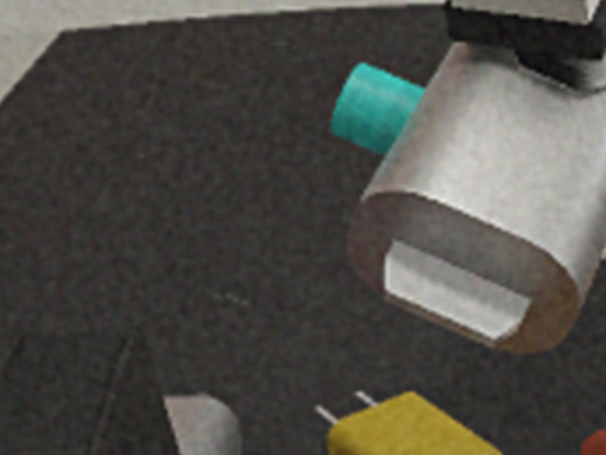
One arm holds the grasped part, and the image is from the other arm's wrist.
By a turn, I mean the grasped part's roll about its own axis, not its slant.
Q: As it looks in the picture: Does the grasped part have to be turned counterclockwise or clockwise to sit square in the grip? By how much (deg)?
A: Counterclockwise, 20.6°

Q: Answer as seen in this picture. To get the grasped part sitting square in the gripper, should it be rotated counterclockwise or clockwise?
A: Counterclockwise
